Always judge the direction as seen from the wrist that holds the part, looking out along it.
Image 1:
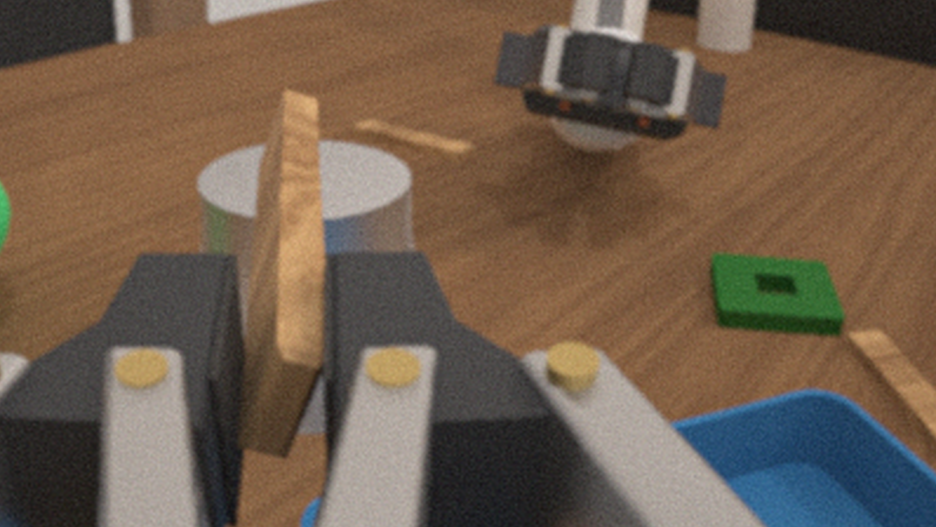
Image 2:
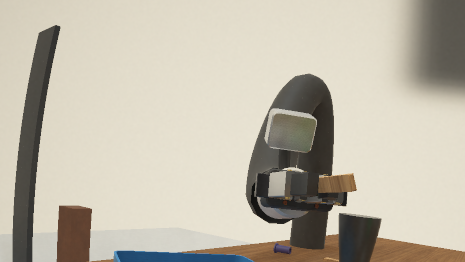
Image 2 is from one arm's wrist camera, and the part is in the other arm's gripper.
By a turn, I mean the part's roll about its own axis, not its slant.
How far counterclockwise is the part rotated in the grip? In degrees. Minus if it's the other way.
-20
